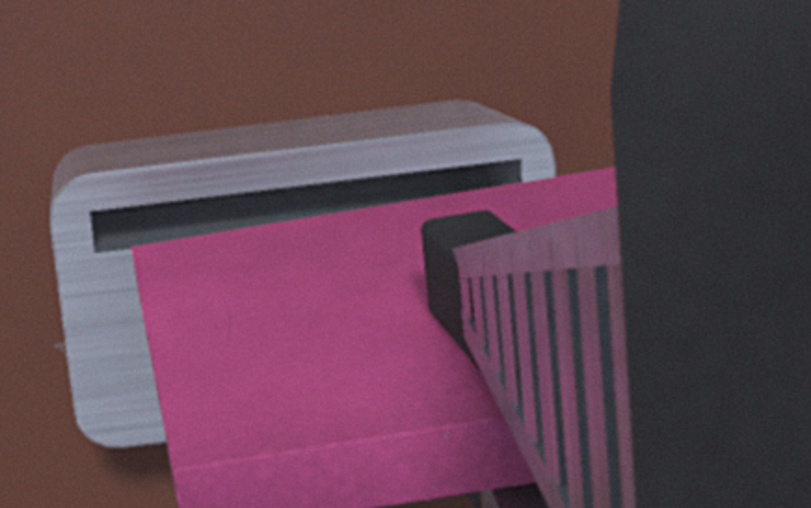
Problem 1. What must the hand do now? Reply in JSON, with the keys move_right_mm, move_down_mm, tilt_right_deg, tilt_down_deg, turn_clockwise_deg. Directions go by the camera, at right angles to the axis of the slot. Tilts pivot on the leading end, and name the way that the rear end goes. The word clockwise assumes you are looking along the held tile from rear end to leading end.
{"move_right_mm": -4.8, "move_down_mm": 2.4, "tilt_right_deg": -1, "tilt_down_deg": -2, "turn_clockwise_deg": 3}
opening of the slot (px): (306, 206)
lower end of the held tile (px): (379, 229)
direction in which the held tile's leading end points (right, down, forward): [-0.01, -0.29, 0.96]
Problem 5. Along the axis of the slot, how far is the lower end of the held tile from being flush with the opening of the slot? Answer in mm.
Hard to tell from nearly end-on: about 11 to 34 mm. A side view would settle it.
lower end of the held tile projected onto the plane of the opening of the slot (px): (339, 190)
